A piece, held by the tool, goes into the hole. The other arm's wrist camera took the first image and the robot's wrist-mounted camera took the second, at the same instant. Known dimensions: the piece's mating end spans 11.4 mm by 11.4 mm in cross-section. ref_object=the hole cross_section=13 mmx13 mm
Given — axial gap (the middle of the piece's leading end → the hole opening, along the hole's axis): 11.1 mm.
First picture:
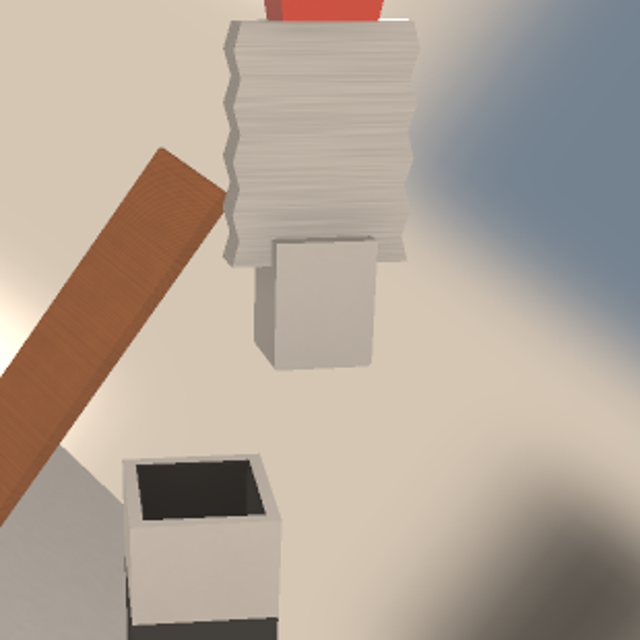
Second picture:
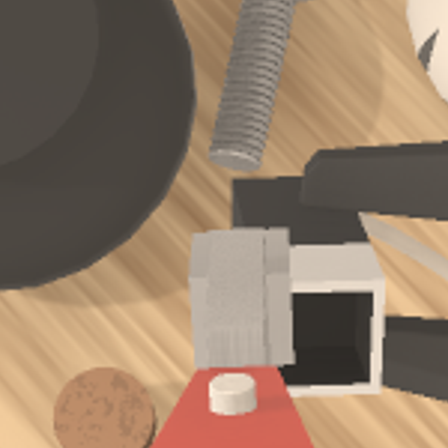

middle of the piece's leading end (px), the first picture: [310, 355]
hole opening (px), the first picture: [198, 488]
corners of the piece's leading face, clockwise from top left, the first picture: [256, 345], [343, 341], [368, 366], [276, 370]
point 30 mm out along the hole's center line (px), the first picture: [199, 227]
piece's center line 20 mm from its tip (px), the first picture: [316, 182]
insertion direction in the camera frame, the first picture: [0.00, 0.88, 0.47]
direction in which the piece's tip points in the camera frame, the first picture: [0.00, 0.93, 0.37]
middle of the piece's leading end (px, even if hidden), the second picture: [243, 272]
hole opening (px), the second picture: [320, 339]
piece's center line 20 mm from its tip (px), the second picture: [241, 342]
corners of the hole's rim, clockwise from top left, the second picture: [271, 295], [371, 292], [368, 382], [270, 385]
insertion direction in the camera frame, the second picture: [-0.07, -0.44, 0.90]
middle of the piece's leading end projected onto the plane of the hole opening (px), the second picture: [235, 238]
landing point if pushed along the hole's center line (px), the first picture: [306, 440]

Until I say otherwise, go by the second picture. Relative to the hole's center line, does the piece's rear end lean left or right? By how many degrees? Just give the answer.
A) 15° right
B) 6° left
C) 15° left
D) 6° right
B

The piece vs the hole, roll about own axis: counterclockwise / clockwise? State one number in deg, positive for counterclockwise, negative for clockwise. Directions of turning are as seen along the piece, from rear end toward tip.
3

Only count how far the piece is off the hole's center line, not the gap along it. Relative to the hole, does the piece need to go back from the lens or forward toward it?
Back from the lens, 16.8 mm.

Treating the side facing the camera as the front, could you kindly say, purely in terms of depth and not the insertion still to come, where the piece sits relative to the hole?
In front of it

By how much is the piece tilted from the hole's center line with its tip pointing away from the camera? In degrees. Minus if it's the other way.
2

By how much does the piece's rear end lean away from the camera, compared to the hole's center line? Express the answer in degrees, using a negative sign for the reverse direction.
-2

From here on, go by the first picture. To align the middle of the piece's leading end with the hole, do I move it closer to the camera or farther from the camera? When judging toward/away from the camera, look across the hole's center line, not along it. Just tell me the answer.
closer

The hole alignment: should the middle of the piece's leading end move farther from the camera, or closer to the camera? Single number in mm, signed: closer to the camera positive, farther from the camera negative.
13.3
